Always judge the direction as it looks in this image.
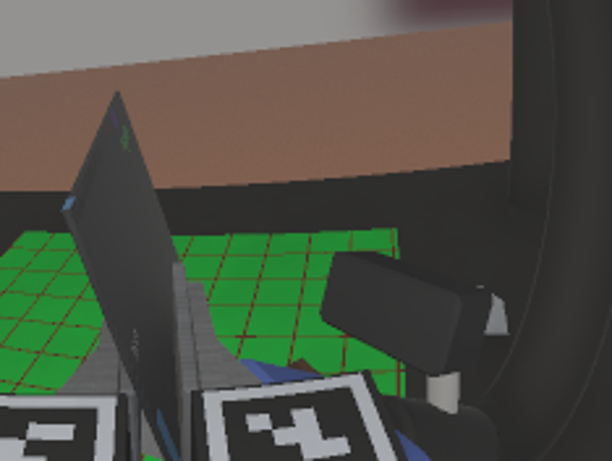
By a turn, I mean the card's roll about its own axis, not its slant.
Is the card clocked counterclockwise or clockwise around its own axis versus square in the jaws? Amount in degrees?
Counterclockwise, 16 deg

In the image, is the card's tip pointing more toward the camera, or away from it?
Away
